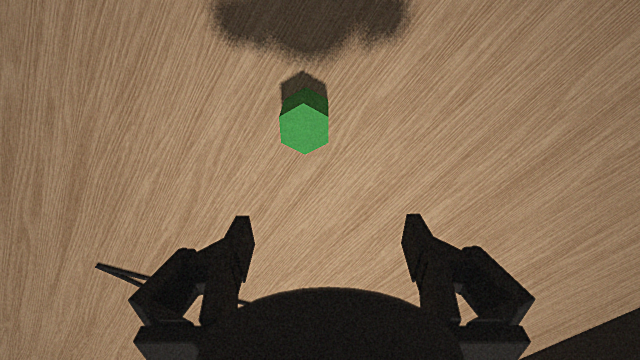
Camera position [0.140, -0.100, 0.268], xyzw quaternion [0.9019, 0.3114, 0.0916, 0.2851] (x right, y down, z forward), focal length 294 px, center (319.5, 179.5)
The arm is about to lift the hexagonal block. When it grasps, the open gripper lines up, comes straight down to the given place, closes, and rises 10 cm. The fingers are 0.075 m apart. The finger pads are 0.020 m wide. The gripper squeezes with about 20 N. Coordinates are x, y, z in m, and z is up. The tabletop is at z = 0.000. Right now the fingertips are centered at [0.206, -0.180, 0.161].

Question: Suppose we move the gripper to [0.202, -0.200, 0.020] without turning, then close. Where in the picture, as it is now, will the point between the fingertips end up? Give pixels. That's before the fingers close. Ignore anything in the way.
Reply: [308, 130]

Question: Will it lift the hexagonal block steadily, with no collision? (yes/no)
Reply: yes
